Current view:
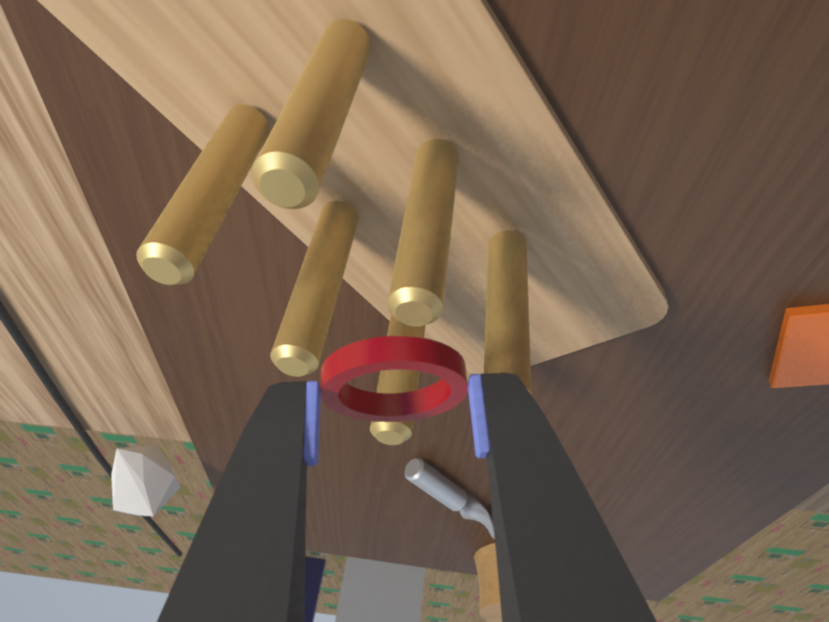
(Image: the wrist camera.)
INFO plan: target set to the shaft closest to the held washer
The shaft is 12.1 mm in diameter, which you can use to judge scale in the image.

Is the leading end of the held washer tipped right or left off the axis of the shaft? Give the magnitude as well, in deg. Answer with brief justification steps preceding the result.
Leading end at [393, 370]
10 mm back along its center line: [395, 417]
If it were straight, that would be at [386, 413]
The difference has a component of 9.5 px right
At about 5.28 px/mm, that's 9.5 / 5.28 = 1.8 mm
Its tail end leans asin(1.8 / 10) = 10° that way, so its leading end points left
So: left, 10°
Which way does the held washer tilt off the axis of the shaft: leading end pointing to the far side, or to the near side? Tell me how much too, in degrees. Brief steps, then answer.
Leading end at [393, 370]
10 mm back along its center line: [395, 417]
If it were straight, that would be at [386, 413]
The difference has a component of 4.2 px to the far side
At about 2.78 px/mm, that's 4.2 / 2.78 = 1.5 mm
Its tail end leans asin(1.5 / 10) = 9° that way, so its leading end points to the near side
So: near side, 9°
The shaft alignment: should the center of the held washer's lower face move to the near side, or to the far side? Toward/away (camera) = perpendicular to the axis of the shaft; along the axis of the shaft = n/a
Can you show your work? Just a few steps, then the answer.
Leading end at [393, 370], shaft at [413, 314]
Gap along the axis ≈ 13.2 mm
Pushed straight on, it lands at [402, 321]
Its miss has a component of 9.0 px to the far side
Scale that way ≈ 3.08 px/mm
Offset = 9.0 / 3.08 = 2.9 mm
So: near side
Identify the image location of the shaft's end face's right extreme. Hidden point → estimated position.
[432, 317]
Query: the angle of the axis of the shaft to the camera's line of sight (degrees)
48°
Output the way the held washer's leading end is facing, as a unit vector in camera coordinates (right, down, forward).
[-0.05, -0.85, 0.53]
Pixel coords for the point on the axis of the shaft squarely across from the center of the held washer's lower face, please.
[406, 363]
